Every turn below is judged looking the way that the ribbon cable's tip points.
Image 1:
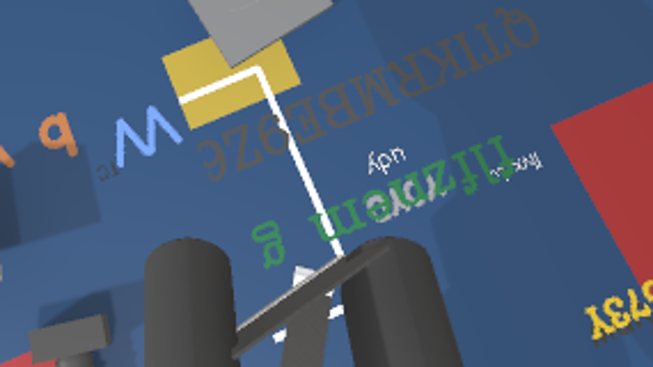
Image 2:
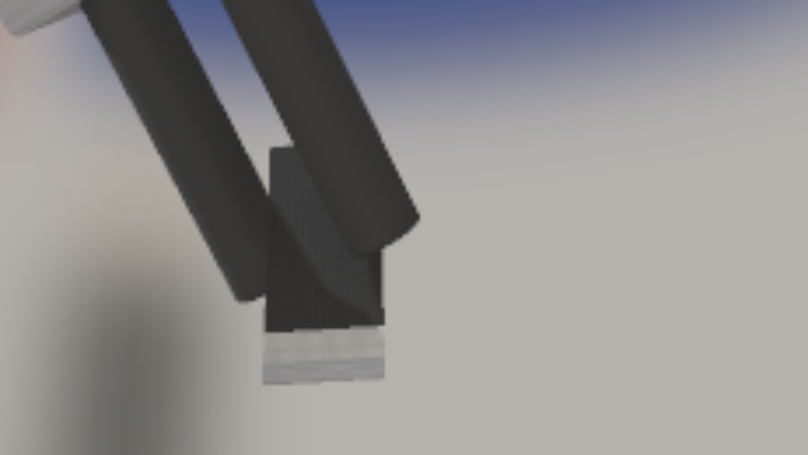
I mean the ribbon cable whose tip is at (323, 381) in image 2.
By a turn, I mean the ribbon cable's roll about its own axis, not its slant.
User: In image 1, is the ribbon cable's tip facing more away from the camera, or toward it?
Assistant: Away
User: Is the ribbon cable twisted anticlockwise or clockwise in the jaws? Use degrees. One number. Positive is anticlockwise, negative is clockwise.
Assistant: 31
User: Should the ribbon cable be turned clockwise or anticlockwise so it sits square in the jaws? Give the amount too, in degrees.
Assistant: Clockwise, 31°
